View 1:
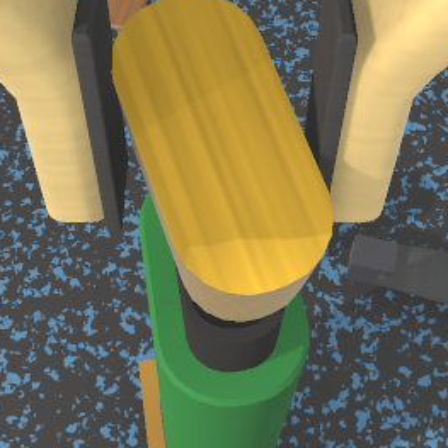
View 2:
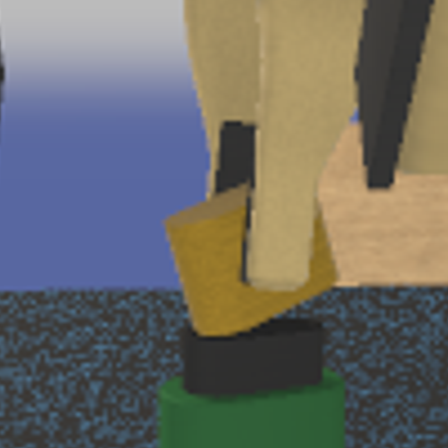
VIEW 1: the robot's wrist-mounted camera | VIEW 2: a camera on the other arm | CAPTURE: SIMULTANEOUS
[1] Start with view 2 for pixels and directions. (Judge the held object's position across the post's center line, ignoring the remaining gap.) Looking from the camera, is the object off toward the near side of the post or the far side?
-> Far side

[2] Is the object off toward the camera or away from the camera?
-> away from the camera

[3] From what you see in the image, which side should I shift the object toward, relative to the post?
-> The left

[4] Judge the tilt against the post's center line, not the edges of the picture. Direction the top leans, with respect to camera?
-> Toward the camera.

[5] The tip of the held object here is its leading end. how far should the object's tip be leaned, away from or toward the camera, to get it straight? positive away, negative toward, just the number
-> -3.8°

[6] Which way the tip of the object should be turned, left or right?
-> It should be turned to the left.

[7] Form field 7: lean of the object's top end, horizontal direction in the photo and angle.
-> Left, 15.5°
